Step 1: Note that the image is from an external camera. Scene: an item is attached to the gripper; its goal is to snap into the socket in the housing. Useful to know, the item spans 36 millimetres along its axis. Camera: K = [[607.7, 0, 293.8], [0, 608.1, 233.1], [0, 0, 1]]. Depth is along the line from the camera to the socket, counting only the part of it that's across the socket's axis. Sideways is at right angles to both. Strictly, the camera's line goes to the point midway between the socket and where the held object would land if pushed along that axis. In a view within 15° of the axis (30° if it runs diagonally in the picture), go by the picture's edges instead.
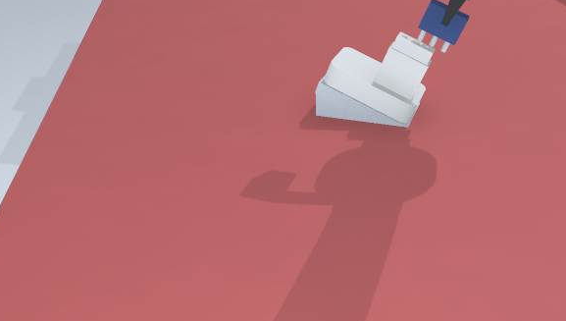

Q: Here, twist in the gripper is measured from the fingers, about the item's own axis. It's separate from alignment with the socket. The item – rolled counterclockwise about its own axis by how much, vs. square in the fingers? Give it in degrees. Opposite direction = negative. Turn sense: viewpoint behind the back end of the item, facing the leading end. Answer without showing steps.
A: 0

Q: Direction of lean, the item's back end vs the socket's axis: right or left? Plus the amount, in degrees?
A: 0°

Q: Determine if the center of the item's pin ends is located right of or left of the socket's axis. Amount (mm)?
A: 13.5 mm right
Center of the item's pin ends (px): (431, 45)
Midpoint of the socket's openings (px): (416, 42)
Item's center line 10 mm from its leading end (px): (436, 35)
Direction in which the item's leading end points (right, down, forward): [-0.32, 0.69, 0.65]
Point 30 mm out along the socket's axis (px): (431, 12)
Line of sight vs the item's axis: 70°
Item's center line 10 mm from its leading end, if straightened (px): (436, 35)
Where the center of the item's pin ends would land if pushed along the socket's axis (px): (430, 47)
